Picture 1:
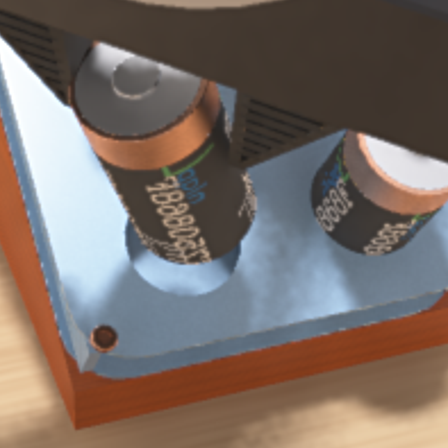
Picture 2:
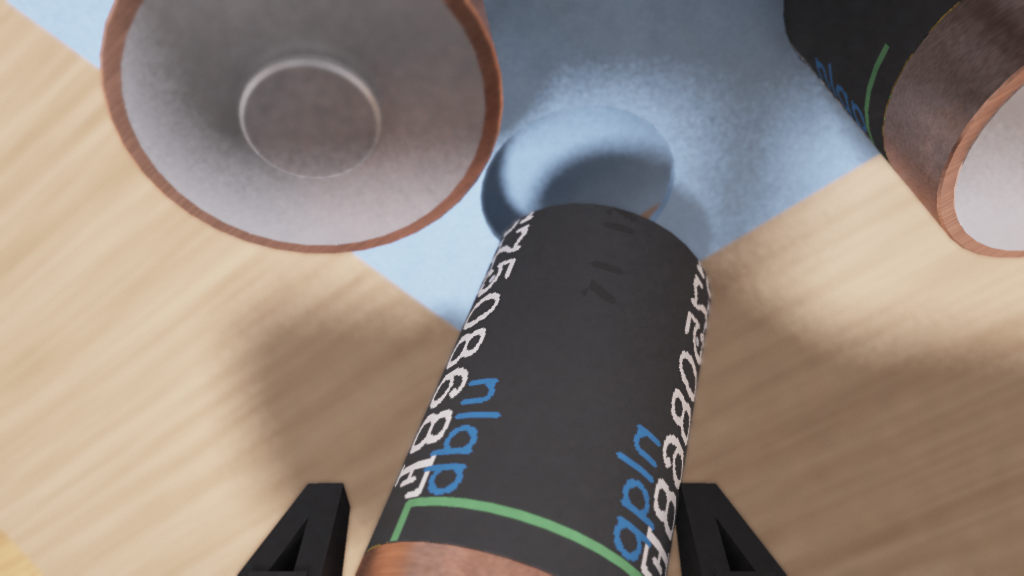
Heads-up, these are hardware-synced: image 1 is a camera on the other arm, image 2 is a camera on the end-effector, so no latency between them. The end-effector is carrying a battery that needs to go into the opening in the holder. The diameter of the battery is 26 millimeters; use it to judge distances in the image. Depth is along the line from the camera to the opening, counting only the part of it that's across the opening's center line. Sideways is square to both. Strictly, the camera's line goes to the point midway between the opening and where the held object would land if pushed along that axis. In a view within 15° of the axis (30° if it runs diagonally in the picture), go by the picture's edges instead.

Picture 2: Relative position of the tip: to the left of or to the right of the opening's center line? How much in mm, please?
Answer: Left, 1.0 mm

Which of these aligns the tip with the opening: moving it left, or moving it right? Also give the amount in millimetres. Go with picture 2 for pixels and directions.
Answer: Right, 1.0 mm

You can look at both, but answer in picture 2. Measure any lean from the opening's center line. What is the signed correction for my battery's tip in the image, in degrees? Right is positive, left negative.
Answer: -24°
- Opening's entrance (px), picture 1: (183, 239)
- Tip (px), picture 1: (194, 210)
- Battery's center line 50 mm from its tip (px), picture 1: (137, 79)
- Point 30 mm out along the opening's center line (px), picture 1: (212, 185)
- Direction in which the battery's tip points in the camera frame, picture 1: [0.28, 0.49, 0.83]
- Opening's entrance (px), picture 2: (578, 191)
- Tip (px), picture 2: (599, 285)
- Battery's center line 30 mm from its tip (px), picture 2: (532, 513)
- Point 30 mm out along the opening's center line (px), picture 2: (633, 363)
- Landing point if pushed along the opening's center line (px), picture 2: (571, 196)
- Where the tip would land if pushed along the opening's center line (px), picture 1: (178, 240)

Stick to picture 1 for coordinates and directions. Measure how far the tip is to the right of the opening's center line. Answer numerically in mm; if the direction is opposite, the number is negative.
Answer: -0.8

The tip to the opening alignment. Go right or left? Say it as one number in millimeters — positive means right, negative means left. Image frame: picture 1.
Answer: 0.8
